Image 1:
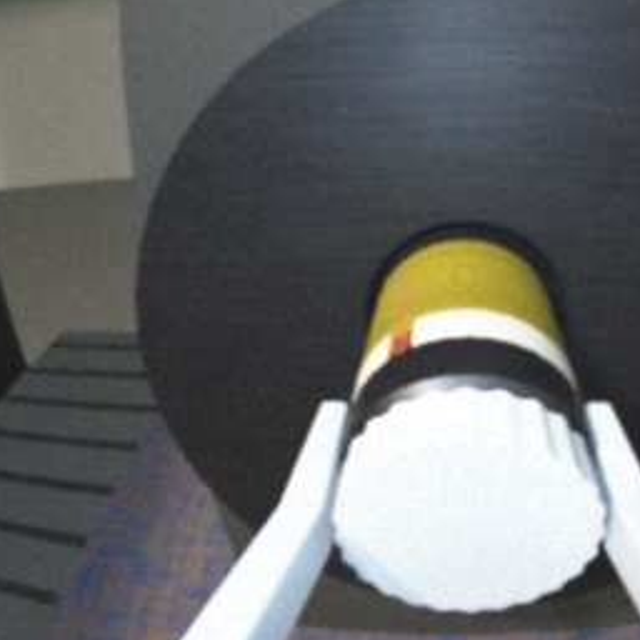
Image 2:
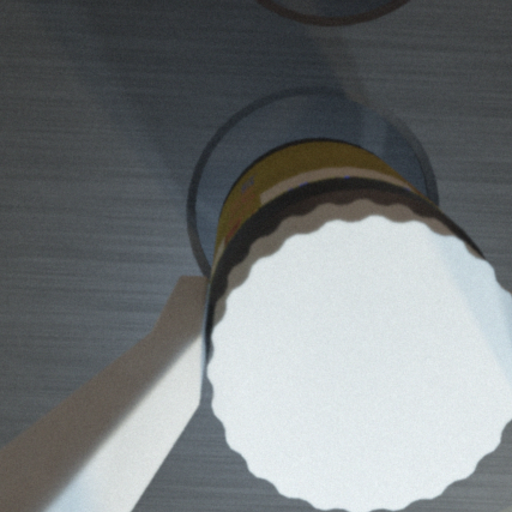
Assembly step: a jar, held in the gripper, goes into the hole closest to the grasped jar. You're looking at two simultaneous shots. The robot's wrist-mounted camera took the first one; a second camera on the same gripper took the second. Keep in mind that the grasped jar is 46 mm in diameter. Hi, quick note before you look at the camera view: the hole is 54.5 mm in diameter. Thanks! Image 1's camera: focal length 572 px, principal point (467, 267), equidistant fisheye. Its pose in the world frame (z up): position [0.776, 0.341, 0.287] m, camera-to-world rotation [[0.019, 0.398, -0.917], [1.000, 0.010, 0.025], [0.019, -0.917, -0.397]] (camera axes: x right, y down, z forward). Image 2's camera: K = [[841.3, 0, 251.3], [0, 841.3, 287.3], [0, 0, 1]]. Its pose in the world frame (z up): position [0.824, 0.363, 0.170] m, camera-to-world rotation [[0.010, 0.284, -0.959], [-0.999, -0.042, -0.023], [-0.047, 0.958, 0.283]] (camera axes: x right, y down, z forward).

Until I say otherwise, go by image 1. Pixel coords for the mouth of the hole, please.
(466, 318)

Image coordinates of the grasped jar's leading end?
(463, 304)

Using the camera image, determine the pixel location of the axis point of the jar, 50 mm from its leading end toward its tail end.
(466, 414)

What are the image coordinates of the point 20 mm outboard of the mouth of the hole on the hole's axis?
(468, 356)

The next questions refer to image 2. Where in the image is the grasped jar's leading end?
(316, 236)

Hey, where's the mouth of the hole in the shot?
(312, 215)

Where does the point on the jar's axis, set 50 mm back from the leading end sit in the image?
(340, 300)

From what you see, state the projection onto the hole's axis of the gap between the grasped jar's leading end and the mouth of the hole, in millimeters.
0.2 mm

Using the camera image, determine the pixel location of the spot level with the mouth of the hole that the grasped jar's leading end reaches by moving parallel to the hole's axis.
(316, 236)

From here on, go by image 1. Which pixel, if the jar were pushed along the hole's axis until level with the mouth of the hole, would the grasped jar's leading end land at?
(463, 303)

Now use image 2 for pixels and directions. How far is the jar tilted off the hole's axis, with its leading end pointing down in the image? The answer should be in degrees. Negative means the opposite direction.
0

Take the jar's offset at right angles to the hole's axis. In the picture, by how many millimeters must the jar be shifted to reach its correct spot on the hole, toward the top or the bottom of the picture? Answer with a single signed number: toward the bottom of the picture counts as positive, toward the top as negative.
-4.8 mm

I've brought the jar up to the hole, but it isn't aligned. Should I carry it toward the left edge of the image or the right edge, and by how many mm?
The left edge, 0.8 mm

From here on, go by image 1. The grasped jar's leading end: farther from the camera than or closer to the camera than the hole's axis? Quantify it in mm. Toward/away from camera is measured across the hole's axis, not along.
Closer, 4.8 mm

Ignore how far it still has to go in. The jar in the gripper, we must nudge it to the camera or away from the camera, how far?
Away from the camera, 4.8 mm.
